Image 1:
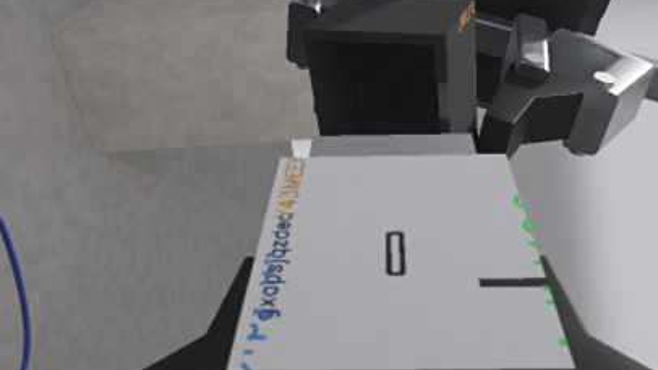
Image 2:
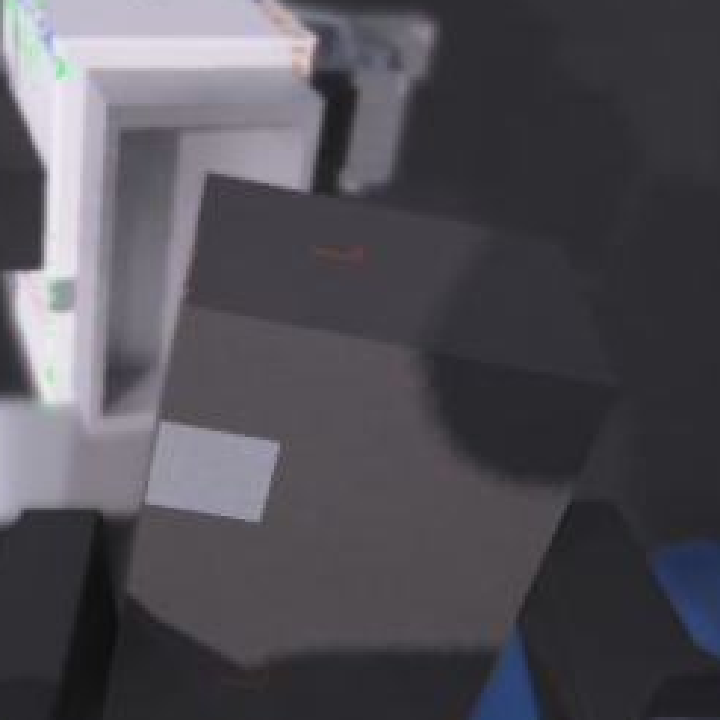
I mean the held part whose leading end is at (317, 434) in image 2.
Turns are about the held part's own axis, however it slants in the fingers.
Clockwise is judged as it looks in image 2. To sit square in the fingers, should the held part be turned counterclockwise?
yes
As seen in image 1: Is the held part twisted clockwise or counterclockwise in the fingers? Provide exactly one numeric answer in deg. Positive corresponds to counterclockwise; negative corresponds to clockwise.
+14
